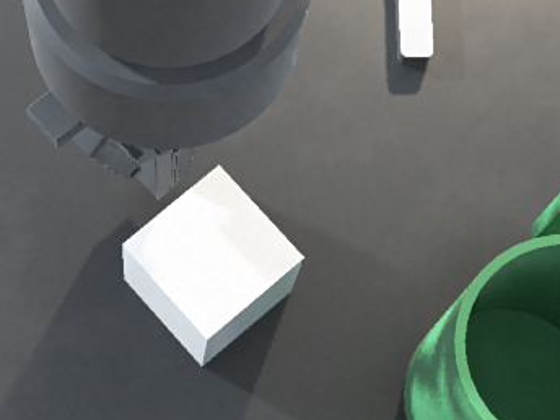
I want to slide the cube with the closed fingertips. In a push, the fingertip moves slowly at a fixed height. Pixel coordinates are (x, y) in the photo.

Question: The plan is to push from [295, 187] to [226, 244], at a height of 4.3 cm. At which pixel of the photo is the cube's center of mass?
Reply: [210, 268]

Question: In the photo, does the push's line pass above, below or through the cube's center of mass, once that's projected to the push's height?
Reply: Through it

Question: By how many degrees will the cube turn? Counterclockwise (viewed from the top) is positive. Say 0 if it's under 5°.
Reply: 0
